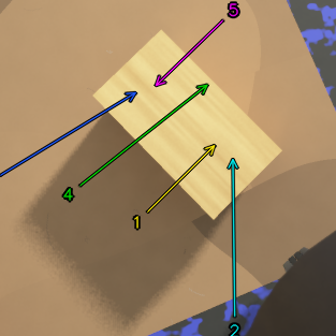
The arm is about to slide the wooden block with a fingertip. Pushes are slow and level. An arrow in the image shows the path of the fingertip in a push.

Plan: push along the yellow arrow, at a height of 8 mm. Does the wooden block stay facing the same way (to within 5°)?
No
